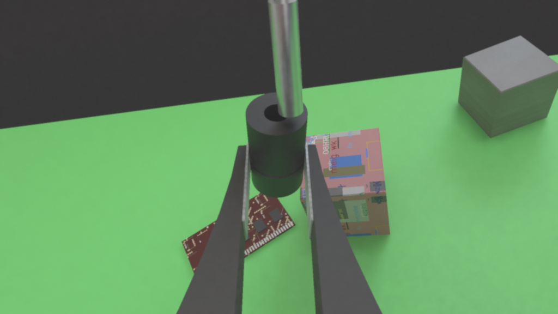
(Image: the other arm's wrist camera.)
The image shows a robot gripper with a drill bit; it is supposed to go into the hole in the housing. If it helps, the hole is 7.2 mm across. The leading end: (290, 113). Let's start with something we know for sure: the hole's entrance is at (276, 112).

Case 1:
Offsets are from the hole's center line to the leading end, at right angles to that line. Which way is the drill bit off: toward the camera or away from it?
Toward the camera, 3 mm.
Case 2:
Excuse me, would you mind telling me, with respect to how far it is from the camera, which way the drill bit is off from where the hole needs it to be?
Too near the camera
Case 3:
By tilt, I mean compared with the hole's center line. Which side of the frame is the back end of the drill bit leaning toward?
Left
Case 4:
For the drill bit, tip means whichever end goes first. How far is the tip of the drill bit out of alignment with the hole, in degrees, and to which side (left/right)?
5 degrees, right
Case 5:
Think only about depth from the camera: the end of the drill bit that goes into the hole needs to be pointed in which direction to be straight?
Away from the camera
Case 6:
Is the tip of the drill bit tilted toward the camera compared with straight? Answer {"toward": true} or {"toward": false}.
{"toward": true}
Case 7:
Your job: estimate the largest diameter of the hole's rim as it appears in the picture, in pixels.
25
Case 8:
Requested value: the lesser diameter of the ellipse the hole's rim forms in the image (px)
17
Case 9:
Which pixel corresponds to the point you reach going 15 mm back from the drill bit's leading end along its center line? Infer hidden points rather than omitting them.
(287, 61)
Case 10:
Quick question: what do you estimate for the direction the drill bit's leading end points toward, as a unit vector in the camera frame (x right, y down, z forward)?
[0.08, 0.78, 0.62]
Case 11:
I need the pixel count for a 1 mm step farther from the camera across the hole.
2.4
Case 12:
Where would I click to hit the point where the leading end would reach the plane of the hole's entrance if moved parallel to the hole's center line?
(290, 119)
